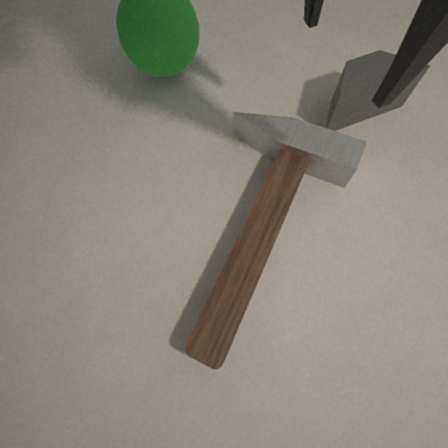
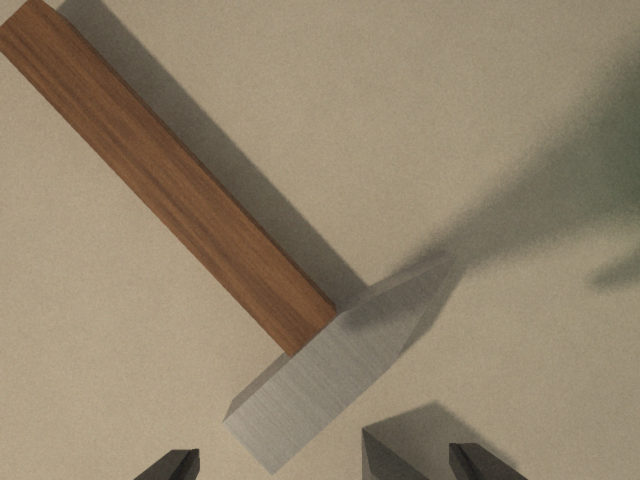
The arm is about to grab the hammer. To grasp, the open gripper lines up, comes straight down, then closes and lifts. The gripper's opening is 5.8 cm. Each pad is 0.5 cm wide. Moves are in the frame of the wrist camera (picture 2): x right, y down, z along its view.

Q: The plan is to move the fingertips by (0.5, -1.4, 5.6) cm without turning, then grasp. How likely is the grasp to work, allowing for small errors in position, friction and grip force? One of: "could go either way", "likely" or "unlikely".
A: unlikely
